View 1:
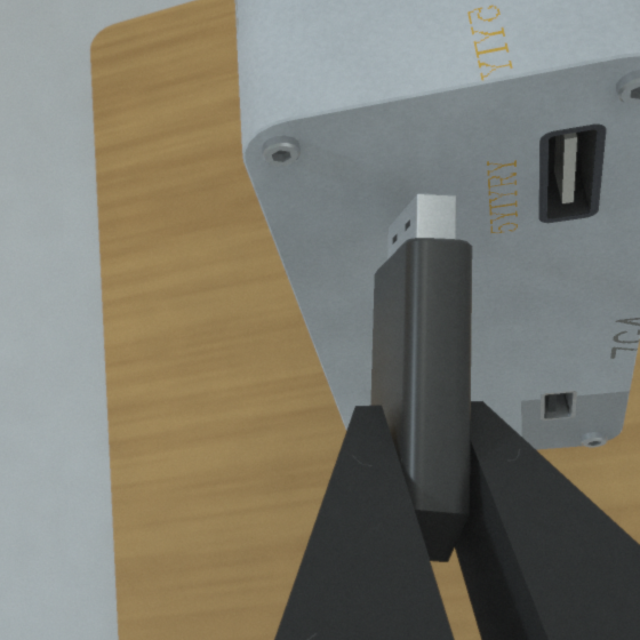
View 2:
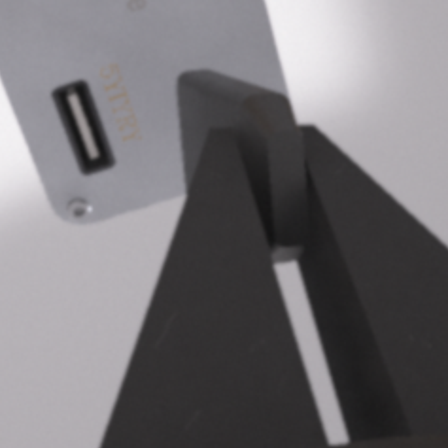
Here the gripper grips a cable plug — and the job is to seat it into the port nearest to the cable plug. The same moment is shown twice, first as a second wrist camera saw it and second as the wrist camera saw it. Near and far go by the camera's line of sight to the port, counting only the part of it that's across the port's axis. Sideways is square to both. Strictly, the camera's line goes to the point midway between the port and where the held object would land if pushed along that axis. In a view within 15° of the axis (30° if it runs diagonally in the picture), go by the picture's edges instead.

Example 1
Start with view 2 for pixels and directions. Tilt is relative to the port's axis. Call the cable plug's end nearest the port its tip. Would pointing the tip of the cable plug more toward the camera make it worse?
No
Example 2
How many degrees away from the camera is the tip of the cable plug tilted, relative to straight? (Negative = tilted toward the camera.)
18°
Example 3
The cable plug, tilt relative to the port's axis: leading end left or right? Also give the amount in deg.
Left, 10 degrees
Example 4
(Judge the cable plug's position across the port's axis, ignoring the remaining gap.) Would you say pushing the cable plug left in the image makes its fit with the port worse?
No
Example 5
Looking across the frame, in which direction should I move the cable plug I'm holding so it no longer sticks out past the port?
To the left.
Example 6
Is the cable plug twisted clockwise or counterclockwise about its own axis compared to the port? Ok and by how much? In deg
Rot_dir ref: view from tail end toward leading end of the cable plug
Clockwise, 16 degrees
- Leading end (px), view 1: [420, 211]
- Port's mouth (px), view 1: [570, 176]
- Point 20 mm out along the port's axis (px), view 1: [602, 305]
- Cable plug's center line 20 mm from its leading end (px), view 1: [417, 357]
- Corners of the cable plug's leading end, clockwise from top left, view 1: [417, 192], [457, 194], [422, 228], [388, 226]
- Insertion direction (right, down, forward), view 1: [0.05, -0.85, 0.52]
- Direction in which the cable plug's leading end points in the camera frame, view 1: [0.08, -0.98, 0.18]
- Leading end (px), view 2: [190, 131]
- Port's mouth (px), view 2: [84, 128]
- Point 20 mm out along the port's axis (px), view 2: [99, 185]
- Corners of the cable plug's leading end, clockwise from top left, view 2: [173, 84], [198, 81], [206, 178], [182, 180]
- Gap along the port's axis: 5.1 mm
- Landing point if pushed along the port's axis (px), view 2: [183, 118]
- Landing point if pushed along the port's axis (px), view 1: [415, 181]
